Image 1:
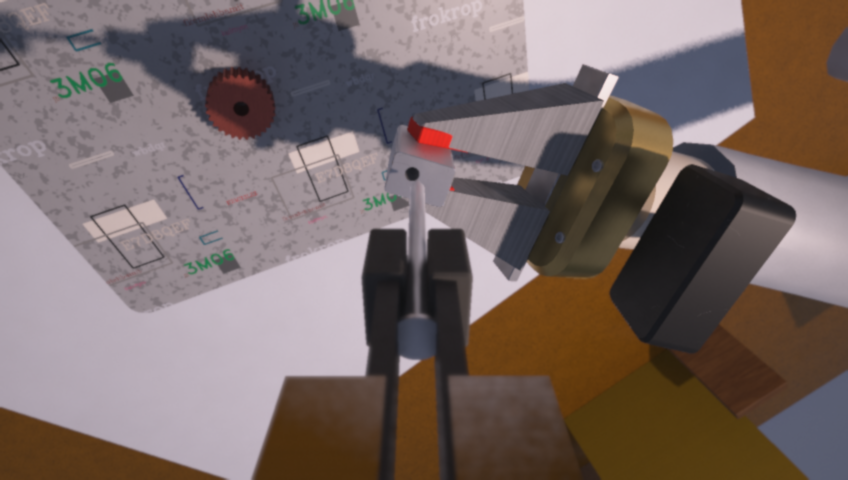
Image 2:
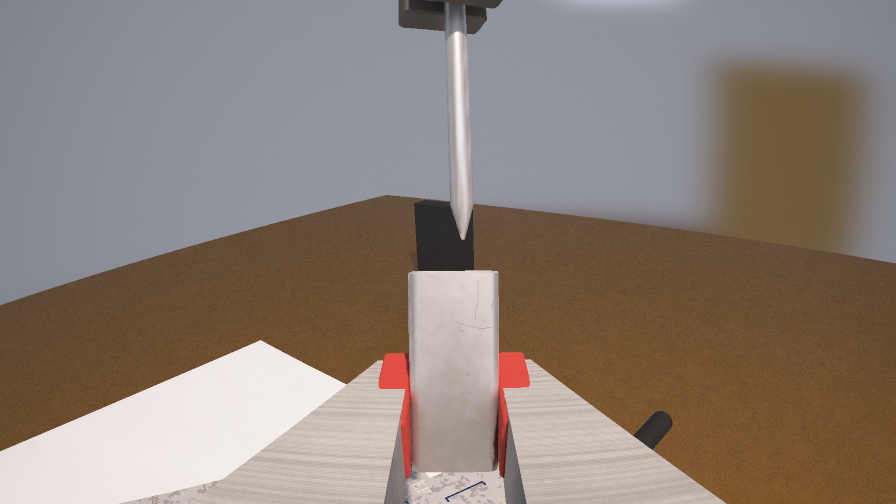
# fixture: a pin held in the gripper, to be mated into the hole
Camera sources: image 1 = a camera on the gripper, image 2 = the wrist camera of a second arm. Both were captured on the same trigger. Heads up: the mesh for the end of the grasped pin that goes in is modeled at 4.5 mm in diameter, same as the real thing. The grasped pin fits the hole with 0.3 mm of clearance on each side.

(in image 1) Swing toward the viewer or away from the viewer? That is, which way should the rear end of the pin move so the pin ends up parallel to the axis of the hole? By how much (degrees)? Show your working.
Tip at [417, 180]
50 mm back along its center line: [417, 262]
If it were straight, that would be at [418, 259]
The difference has a component of 3.6 px away from the viewer
At about 3.78 px/mm, that's 3.6 / 3.78 = 1.0 mm
Its rear end leans asin(1.0 / 50) = 1° that way, so its tip points toward the viewer
Final answer: Toward, 1°

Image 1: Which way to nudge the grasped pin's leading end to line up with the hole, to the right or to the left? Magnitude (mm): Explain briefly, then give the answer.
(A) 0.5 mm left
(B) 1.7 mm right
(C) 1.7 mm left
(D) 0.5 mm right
Tip at [417, 180], hole at [412, 174]
Gap along the axis ≈ 6.0 mm
Pushed straight in, it lands at [417, 174]
Its miss has a component of 5.0 px to the right
Scale that way ≈ 2.98 px/mm
Offset = 5.0 / 2.98 = 1.7 mm
Final answer: C

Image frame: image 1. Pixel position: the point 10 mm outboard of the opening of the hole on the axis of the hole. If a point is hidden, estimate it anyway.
[412, 185]

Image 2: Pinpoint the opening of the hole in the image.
[460, 271]

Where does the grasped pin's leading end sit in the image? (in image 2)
[463, 239]

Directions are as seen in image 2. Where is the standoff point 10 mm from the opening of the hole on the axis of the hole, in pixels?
[460, 219]

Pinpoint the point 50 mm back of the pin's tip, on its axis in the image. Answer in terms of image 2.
[454, 5]

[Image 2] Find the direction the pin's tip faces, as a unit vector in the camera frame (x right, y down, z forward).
[0.03, 1.00, -0.03]

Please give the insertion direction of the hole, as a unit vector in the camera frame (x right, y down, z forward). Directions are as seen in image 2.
[0.01, 1.00, -0.03]

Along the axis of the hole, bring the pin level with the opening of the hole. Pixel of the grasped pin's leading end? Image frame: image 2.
[463, 271]

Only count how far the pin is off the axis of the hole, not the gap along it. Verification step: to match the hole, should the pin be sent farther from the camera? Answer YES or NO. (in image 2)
YES

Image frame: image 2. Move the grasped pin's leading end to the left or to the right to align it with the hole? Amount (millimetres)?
Left, 0.5 mm
